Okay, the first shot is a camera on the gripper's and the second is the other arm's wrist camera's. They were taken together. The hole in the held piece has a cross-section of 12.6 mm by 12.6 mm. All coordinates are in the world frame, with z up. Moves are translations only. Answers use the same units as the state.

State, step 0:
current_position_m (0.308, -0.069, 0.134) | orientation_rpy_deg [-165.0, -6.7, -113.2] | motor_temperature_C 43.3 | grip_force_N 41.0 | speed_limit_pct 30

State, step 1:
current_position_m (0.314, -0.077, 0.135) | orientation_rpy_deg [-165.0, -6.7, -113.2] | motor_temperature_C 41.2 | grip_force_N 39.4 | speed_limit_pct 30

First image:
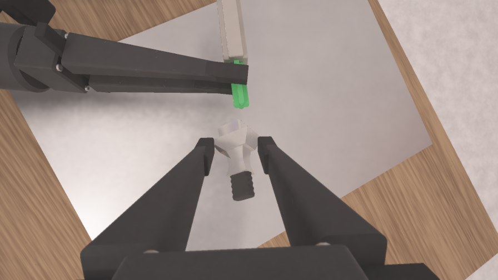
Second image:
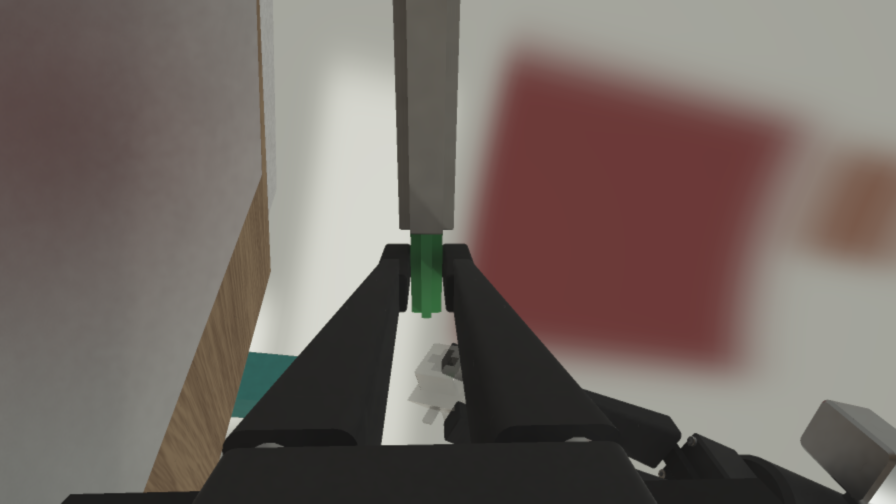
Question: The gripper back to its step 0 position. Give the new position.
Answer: (0.308, -0.069, 0.134)

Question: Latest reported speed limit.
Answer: 30%
